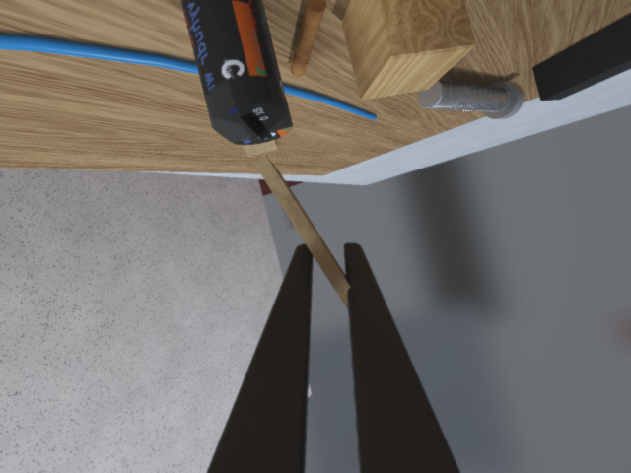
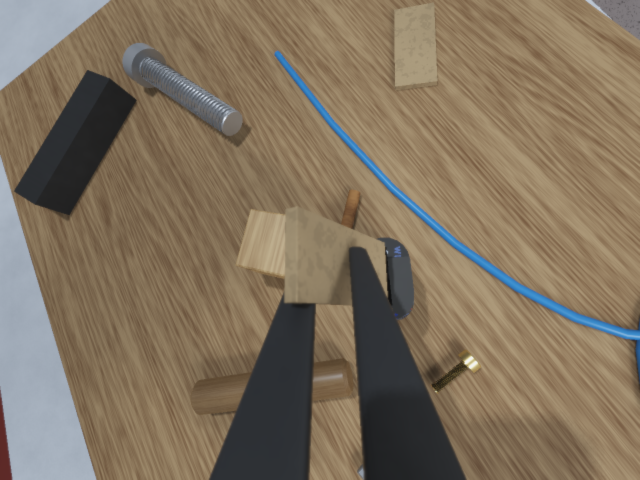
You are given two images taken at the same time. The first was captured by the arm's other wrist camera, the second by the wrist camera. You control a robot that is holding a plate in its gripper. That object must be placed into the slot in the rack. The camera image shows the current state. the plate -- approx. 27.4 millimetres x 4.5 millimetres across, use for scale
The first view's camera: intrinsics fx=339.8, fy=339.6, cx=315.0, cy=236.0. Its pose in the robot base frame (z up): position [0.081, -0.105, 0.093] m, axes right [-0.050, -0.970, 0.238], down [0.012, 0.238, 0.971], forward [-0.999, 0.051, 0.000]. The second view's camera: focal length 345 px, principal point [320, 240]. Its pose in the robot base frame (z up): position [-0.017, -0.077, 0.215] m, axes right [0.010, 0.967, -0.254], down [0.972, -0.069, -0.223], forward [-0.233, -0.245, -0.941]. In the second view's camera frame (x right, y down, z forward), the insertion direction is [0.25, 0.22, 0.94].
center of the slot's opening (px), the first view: [257, 127]
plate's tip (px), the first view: [267, 166]
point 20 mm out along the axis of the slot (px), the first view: [271, 182]
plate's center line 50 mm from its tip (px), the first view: [344, 286]
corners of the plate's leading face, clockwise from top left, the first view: [252, 160], [264, 153], [278, 170], [269, 176]
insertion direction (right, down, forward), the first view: [-0.24, -0.97, 0.00]
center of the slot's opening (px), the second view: [384, 276]
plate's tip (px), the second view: [381, 274]
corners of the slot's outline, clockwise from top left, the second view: [376, 248], [386, 247], [392, 305], [381, 306]
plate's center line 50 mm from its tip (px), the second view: [317, 259]
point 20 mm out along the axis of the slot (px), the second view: [380, 270]
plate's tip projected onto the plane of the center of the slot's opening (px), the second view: [384, 278]
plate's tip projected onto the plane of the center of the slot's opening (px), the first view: [257, 126]

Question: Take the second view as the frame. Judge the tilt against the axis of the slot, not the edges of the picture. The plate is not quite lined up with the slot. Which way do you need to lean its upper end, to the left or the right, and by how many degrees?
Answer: To the right, 19°

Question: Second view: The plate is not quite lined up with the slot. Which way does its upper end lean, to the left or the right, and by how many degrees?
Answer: To the left, 19°

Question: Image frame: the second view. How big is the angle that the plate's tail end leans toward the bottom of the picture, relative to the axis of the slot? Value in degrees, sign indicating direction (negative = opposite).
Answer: +1

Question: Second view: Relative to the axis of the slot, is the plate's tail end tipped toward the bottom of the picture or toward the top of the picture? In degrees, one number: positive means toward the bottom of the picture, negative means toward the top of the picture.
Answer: +1

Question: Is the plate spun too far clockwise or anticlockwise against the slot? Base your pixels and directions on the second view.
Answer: clockwise

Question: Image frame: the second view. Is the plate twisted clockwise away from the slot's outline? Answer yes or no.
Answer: Yes

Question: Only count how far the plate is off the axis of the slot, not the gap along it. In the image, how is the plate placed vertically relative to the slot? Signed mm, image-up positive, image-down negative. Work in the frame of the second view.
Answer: -1.0 mm
